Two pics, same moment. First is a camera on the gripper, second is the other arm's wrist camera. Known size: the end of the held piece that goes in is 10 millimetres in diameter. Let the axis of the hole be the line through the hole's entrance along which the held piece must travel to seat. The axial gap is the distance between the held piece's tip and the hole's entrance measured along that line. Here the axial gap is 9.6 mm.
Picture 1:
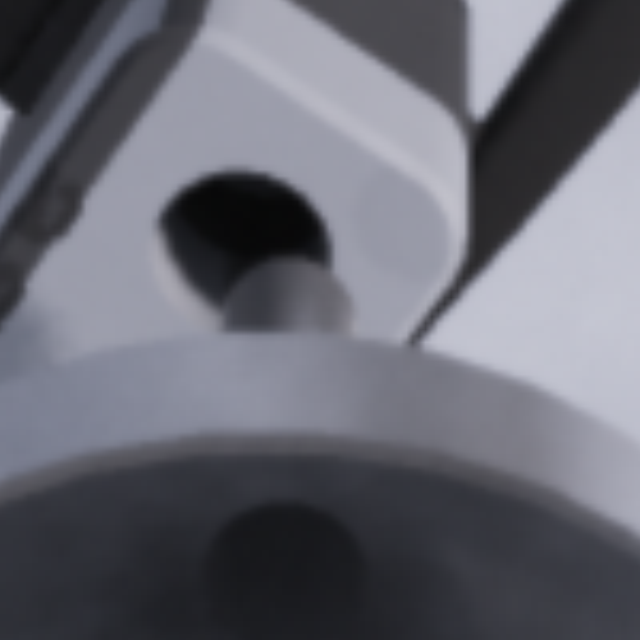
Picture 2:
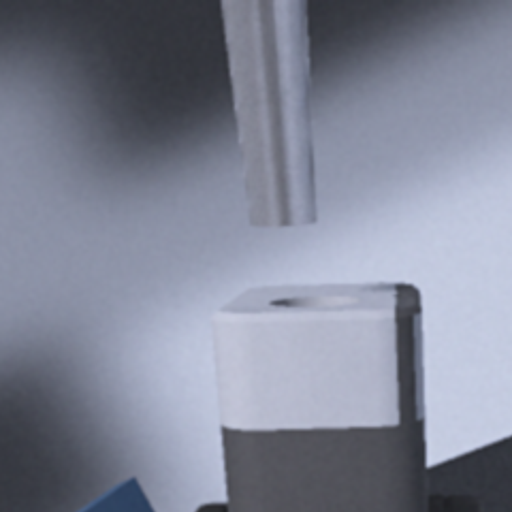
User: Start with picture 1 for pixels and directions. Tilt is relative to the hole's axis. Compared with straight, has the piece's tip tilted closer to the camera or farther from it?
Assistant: Farther from the camera.
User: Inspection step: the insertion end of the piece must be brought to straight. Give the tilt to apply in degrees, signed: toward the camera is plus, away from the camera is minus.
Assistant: 3°
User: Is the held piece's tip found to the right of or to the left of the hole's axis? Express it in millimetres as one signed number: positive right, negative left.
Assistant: 4
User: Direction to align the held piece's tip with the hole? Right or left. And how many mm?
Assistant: left, 4 mm
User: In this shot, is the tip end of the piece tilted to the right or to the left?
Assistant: It's tilted to the left.
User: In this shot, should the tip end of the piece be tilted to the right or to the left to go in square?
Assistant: It should be tilted to the right.
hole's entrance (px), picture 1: [242, 255]
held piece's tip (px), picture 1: [290, 320]
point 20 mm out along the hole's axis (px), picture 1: [217, 388]
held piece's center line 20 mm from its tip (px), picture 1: [287, 451]
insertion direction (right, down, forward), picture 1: [-0.04, -0.49, 0.87]
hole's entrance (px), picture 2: [315, 301]
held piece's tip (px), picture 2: [283, 223]
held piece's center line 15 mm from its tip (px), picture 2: [271, 88]
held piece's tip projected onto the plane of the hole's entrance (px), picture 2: [289, 303]
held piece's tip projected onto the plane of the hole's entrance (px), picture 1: [298, 260]
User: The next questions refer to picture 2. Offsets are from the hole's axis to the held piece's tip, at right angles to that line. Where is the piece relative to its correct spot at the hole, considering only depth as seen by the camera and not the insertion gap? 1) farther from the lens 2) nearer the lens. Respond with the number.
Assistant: 2
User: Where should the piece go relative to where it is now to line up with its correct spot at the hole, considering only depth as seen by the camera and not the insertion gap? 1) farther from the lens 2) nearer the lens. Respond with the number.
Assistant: 1
